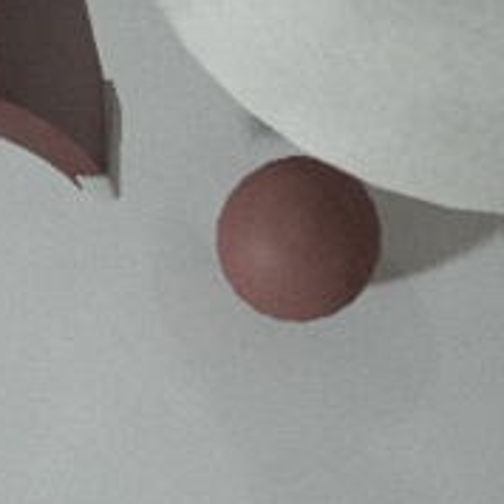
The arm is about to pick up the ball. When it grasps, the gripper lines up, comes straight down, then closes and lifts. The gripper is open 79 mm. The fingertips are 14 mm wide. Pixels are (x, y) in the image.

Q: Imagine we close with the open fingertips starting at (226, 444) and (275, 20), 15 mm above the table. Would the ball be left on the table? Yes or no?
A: No
